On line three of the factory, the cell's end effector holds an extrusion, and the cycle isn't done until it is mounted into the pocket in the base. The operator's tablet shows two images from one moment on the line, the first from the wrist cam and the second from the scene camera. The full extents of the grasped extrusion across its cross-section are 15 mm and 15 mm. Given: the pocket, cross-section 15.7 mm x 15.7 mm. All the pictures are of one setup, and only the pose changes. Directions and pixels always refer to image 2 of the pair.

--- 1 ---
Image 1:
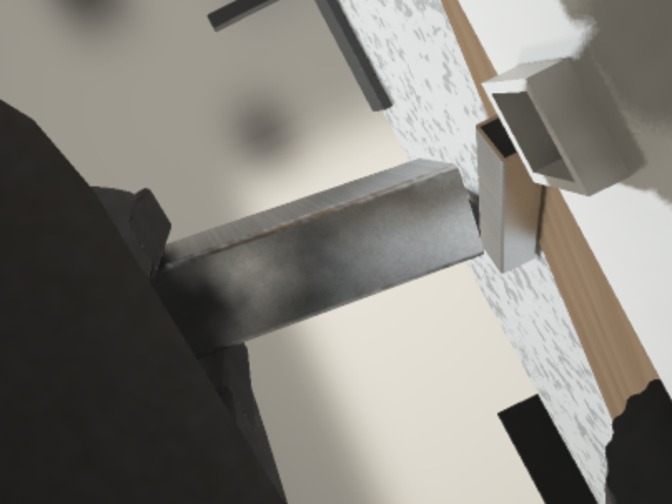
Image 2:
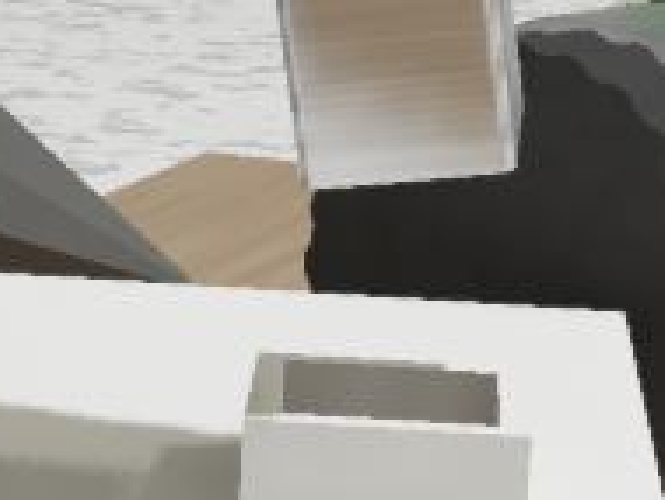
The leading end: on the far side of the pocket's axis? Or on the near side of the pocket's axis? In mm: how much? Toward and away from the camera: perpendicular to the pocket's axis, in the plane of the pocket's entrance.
Far side, 4.4 mm

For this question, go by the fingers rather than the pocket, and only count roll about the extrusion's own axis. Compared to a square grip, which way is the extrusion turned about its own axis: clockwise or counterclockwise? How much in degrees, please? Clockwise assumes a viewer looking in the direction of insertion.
Clockwise, 2°

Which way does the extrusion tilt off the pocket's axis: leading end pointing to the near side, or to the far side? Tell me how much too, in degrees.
Far side, 9°

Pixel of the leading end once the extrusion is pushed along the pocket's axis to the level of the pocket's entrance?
[400, 378]

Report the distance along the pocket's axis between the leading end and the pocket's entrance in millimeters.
17.0 mm

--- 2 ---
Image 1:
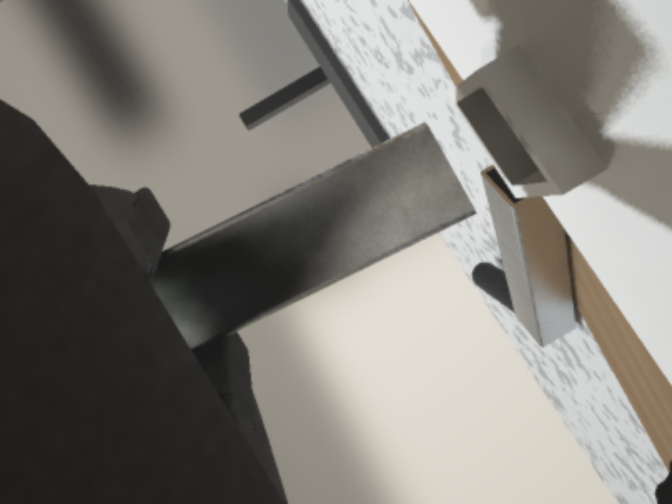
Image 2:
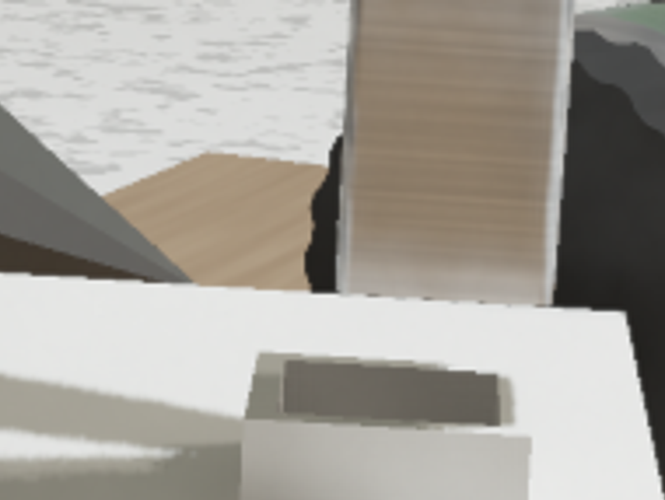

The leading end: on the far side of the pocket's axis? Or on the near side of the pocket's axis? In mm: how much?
Near side, 0.2 mm

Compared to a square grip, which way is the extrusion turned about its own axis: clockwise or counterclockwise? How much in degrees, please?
Counterclockwise, 12°

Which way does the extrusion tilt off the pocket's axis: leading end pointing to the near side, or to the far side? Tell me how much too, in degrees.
Far side, 4°

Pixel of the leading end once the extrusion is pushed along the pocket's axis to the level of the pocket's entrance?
[438, 395]

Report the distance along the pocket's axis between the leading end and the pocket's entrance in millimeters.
9.1 mm

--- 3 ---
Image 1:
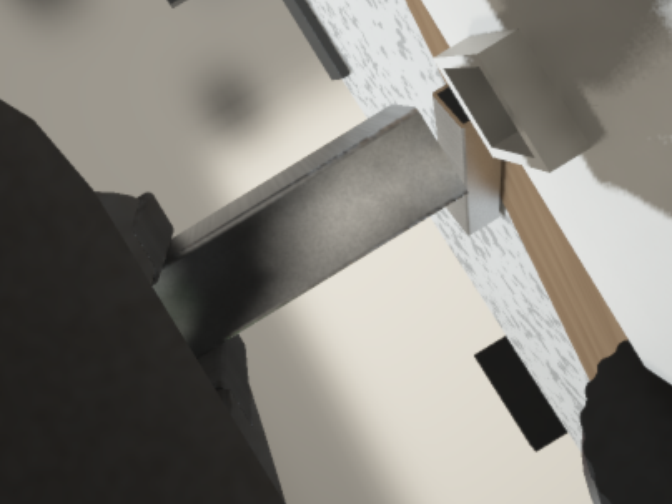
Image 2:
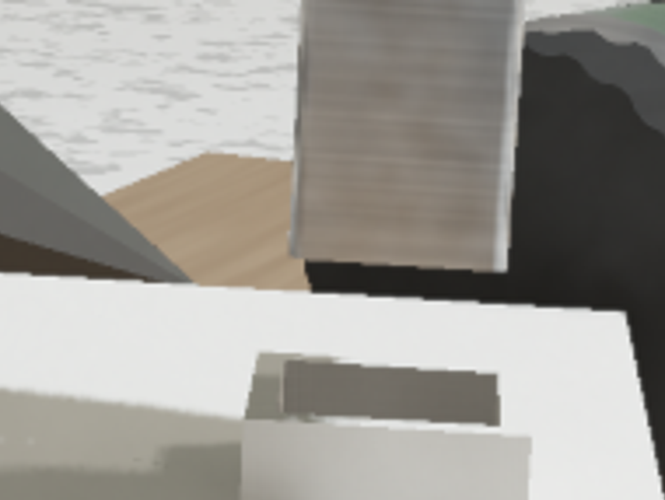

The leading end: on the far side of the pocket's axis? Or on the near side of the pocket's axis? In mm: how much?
0.0 mm

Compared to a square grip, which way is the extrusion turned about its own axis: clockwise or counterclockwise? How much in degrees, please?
0°

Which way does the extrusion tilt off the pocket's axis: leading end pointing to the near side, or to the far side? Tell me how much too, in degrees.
0°

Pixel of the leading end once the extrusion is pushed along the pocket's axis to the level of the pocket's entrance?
[390, 392]

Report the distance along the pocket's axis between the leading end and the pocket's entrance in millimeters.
10.8 mm

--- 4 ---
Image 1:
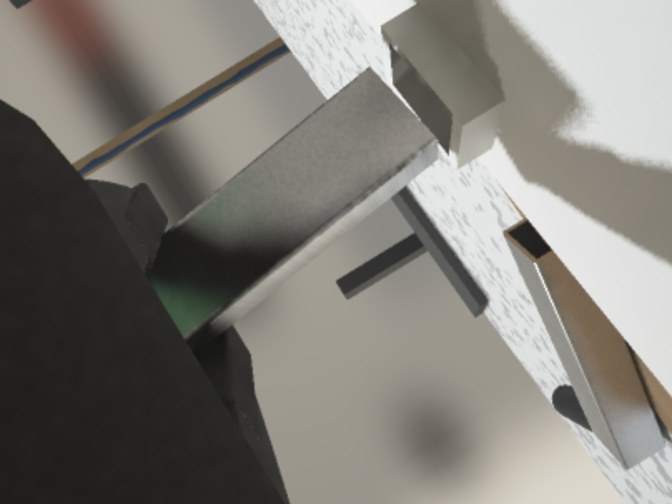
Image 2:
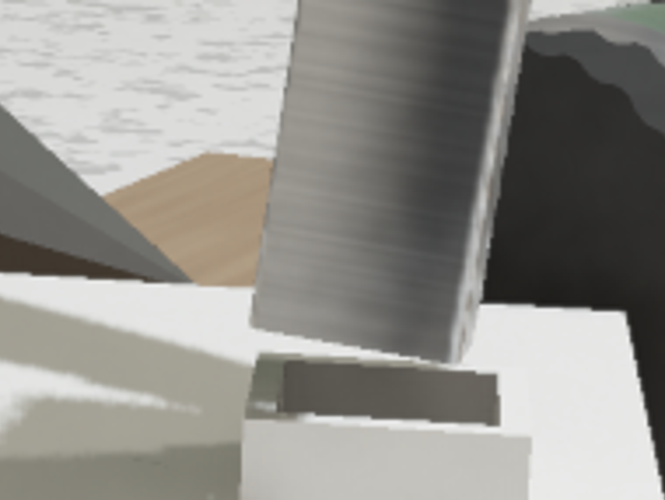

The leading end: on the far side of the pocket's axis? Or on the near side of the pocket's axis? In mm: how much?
Far side, 1.4 mm

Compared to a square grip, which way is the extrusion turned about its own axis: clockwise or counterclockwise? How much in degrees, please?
Counterclockwise, 25°

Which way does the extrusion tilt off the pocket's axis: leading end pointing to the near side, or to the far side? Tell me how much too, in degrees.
Near side, 6°

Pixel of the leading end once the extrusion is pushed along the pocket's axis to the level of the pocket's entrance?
[360, 385]

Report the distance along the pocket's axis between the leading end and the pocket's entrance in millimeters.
3.7 mm

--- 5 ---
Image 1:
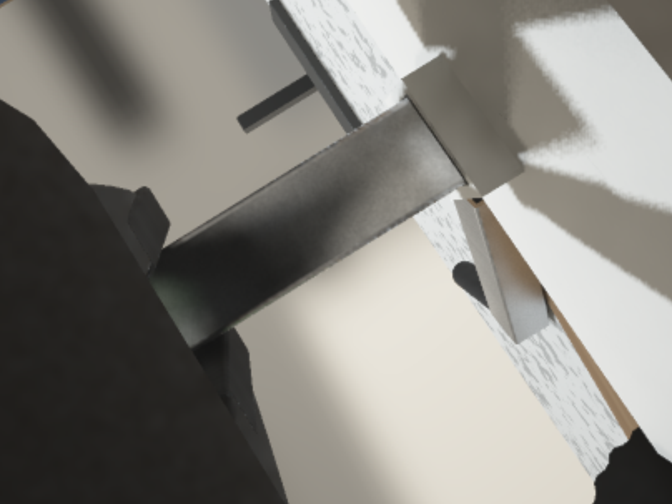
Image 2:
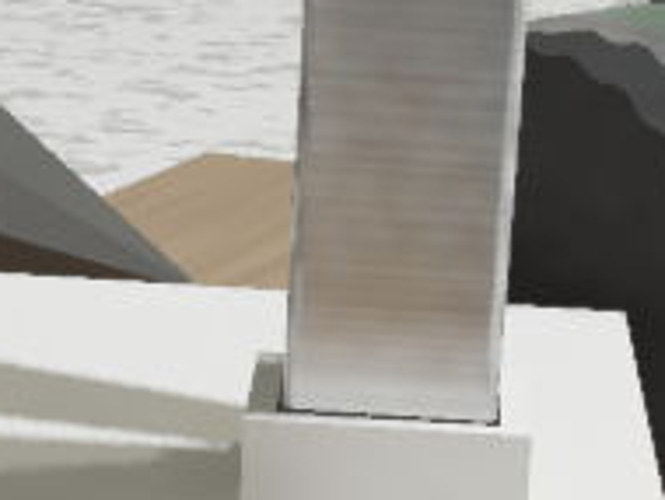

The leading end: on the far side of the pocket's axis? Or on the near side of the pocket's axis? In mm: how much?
Far side, 0.1 mm

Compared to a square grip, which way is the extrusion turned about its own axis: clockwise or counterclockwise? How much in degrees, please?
Counterclockwise, 13°

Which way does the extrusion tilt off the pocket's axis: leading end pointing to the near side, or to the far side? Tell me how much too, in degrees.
0°

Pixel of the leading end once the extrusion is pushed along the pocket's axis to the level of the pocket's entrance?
[390, 392]

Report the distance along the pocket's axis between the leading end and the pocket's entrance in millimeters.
0.2 mm
